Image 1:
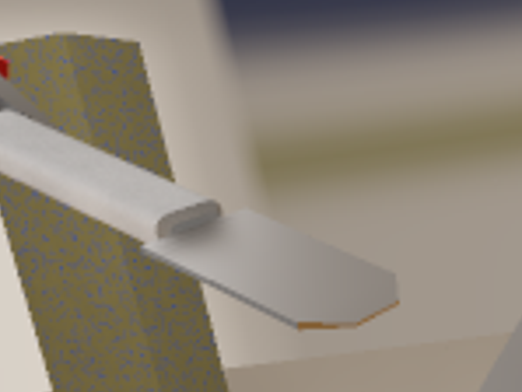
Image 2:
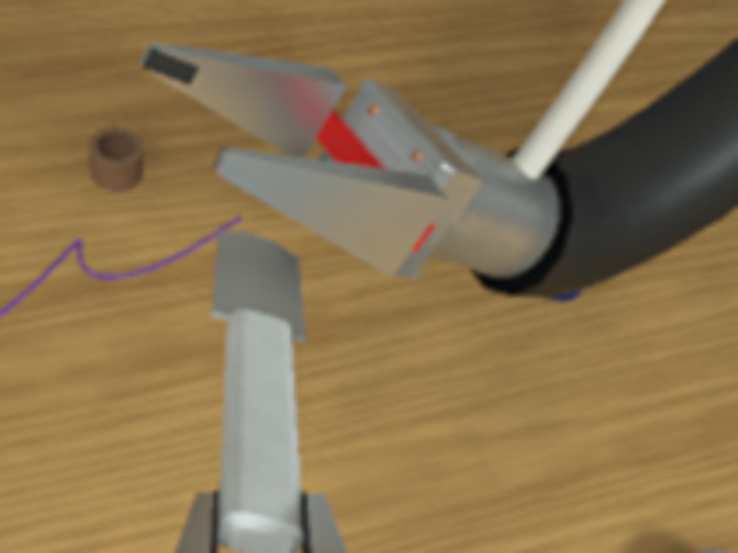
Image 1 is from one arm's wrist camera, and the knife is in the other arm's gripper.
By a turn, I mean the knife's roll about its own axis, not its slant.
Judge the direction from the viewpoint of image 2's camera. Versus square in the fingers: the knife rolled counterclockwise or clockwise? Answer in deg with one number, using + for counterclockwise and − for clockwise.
-18
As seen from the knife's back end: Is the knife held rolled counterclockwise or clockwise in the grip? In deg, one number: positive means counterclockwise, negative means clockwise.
-18
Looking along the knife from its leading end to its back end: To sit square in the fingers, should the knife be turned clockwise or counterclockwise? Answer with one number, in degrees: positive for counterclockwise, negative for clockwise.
-18
